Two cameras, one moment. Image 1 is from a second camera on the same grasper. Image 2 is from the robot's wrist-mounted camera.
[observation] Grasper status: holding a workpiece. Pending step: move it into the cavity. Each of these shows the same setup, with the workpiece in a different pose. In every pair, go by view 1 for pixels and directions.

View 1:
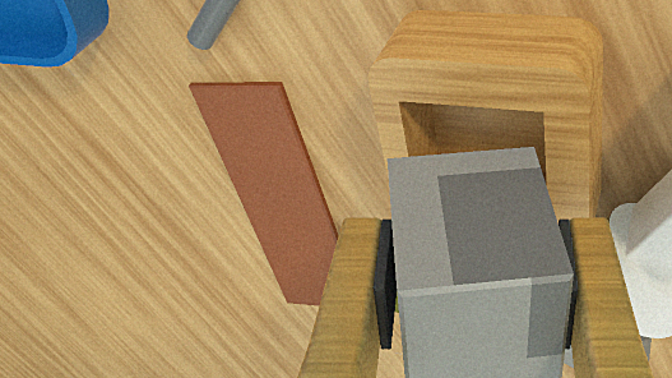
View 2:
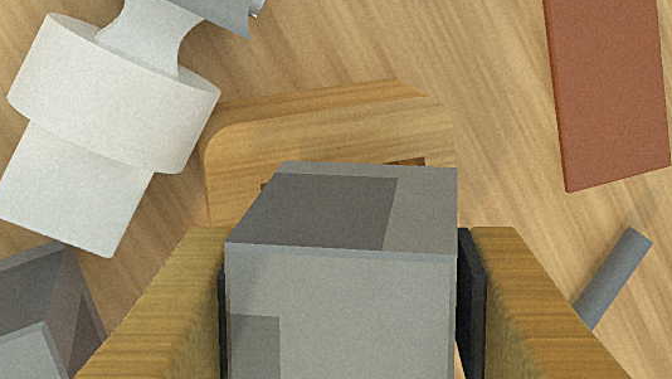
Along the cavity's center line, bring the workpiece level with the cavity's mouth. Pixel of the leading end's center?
(471, 179)
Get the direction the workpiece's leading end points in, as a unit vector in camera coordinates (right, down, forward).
[-0.13, -0.63, 0.77]
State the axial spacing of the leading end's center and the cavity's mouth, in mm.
8.8

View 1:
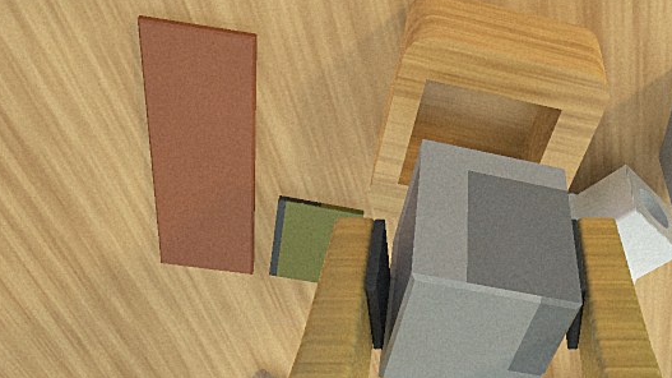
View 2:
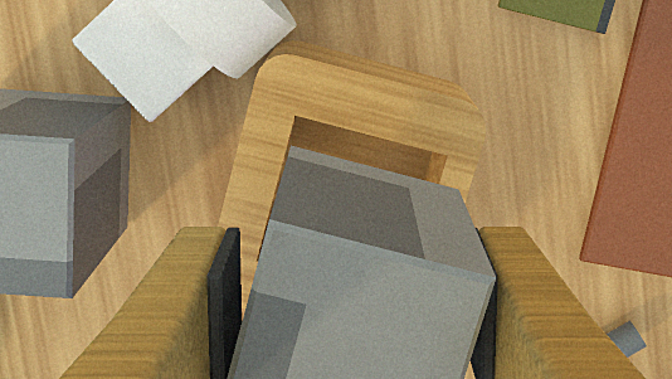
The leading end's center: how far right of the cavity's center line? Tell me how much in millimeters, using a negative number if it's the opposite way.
-0.3
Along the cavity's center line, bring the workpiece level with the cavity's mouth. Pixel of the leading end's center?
(475, 148)
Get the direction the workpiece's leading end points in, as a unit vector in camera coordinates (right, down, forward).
[0.00, -0.65, 0.76]
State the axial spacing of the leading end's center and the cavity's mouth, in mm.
19.2
